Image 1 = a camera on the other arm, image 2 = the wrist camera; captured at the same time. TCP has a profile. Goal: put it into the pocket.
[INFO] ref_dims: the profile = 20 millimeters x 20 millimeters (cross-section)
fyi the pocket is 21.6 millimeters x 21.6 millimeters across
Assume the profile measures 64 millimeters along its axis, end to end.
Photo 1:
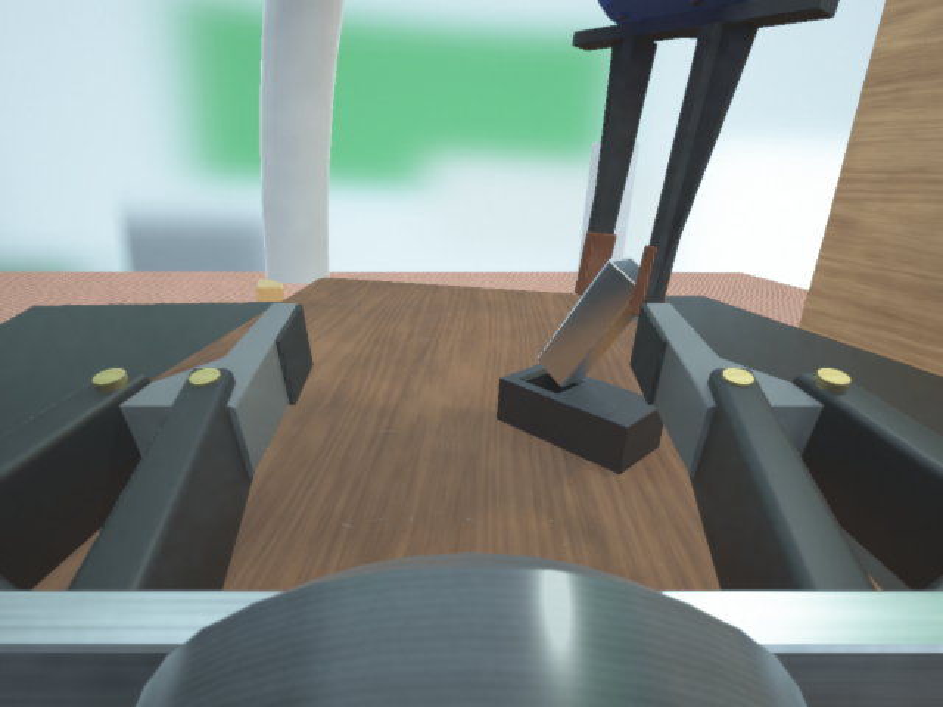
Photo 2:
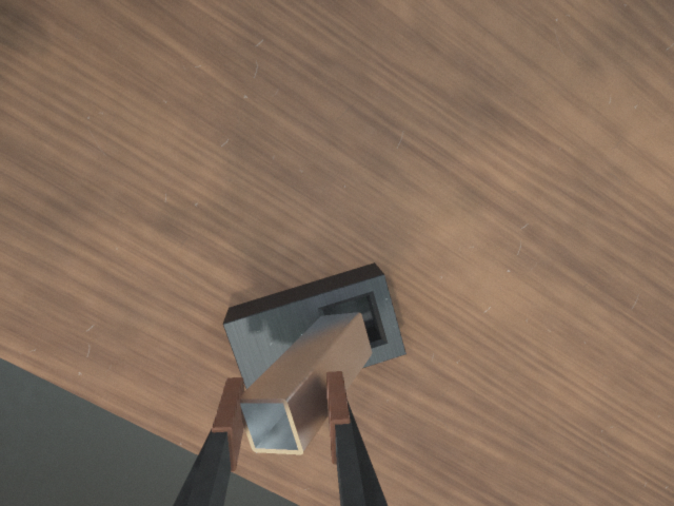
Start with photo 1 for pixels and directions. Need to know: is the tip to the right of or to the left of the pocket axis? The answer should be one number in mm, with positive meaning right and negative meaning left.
3.8
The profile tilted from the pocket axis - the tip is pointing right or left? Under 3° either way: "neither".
left
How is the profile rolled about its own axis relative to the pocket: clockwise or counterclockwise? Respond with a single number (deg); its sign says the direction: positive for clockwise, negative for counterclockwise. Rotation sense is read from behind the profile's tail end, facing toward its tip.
1
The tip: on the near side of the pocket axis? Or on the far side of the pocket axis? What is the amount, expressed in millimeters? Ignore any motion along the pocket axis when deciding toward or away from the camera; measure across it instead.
near side, 2.4 mm
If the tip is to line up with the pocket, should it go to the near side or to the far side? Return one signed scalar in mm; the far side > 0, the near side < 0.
2.4
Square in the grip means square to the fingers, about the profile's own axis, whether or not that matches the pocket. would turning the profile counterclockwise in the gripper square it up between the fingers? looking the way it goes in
no
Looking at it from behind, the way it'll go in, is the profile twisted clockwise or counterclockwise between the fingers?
counterclockwise
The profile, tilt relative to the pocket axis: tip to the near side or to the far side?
far side
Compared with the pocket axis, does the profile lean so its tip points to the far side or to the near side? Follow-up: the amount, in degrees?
far side, 18°
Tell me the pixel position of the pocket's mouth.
[551, 380]
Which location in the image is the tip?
[560, 368]
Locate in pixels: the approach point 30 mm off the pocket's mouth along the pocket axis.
[557, 324]
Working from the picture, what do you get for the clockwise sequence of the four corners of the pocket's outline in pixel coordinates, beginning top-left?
[522, 379], [546, 369], [580, 381], [556, 391]
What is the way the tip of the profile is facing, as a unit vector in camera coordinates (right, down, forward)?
[-0.41, 0.68, 0.61]
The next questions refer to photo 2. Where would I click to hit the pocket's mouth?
[353, 326]
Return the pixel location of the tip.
[345, 335]
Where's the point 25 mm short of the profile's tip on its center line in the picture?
[320, 365]
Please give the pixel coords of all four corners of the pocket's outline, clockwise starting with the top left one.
[323, 311], [370, 296], [382, 340], [336, 355]
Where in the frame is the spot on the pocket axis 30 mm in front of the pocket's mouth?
[363, 352]
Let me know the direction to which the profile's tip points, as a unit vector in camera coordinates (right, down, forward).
[0.40, -0.31, 0.86]
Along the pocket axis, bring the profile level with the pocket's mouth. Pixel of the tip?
[343, 329]
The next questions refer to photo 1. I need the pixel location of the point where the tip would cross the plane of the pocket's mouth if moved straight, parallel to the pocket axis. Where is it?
[558, 382]
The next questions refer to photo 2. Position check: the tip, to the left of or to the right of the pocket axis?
left
